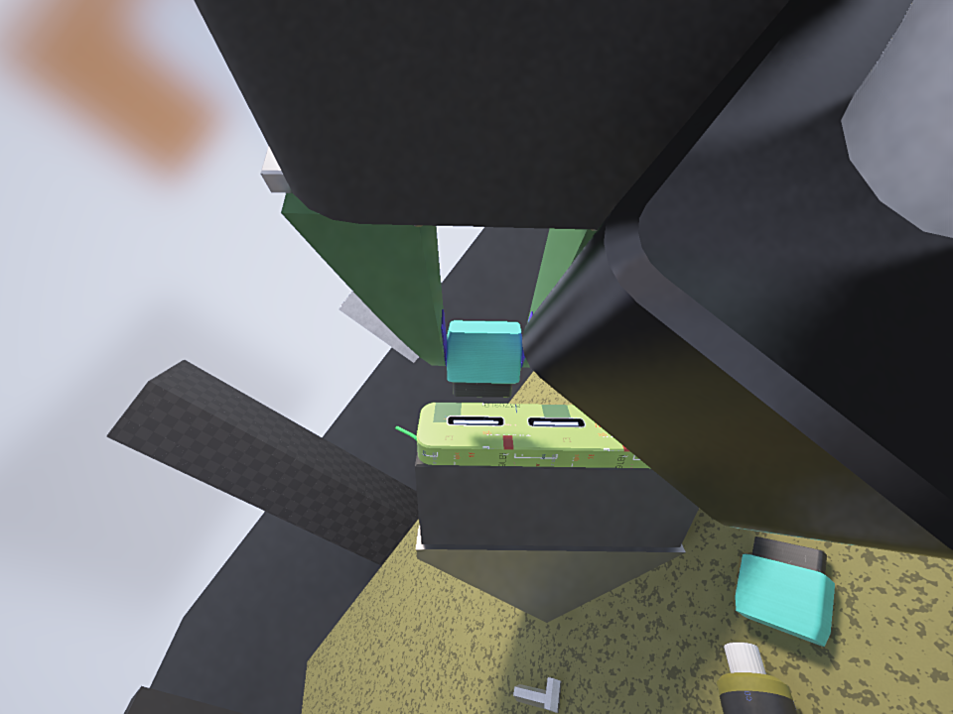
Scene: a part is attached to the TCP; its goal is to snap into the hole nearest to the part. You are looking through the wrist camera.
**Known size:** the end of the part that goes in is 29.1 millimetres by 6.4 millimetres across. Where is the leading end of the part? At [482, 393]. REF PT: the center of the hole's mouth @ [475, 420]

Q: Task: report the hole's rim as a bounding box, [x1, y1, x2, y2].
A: [447, 416, 503, 425]
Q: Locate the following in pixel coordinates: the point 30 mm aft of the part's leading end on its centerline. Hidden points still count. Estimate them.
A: [484, 341]
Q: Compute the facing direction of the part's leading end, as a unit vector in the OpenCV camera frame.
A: [-0.03, 0.85, 0.53]
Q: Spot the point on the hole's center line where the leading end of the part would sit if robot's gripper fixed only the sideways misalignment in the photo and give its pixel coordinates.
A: [476, 392]
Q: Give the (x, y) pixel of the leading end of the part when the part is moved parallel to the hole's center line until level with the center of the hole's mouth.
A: [481, 421]
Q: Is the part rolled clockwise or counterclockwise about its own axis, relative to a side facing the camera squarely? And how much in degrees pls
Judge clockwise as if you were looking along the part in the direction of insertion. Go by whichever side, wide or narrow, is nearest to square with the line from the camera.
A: Counterclockwise, 2 degrees
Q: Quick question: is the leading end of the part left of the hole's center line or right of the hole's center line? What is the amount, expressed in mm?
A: Right, 2.9 mm
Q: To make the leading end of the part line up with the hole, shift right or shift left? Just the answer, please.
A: Left
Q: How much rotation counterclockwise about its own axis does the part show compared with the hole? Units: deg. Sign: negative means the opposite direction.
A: 0
